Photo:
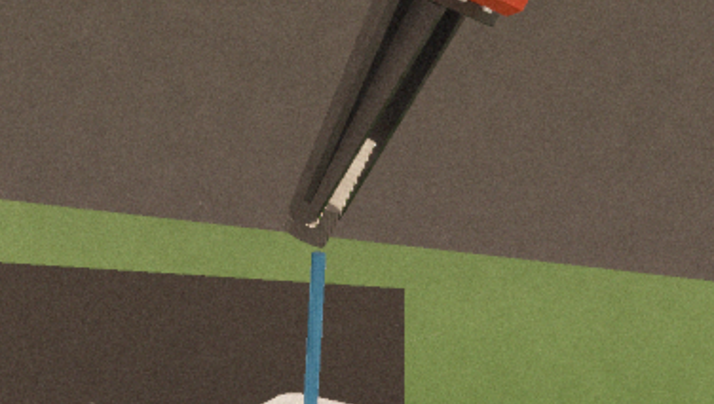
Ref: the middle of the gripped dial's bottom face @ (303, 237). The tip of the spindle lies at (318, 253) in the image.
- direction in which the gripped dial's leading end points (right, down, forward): [-0.41, 0.87, 0.27]

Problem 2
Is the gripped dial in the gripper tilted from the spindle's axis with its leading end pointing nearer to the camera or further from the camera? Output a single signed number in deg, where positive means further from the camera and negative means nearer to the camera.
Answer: 0
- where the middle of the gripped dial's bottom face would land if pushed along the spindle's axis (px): (302, 252)

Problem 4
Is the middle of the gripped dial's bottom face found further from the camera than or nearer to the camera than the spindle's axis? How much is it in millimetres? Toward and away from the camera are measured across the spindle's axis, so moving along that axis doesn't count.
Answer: Unclear from this view: somewhere between 8.0 mm nearer and 5.0 mm further. A closer look or another angle would help.
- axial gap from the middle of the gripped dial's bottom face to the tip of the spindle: 5.7 mm
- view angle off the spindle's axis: 77°

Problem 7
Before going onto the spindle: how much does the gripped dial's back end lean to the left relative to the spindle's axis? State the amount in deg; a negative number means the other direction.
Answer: -23

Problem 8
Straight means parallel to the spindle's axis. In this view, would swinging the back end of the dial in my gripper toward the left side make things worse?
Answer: No
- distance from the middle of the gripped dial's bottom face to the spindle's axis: 5.9 mm
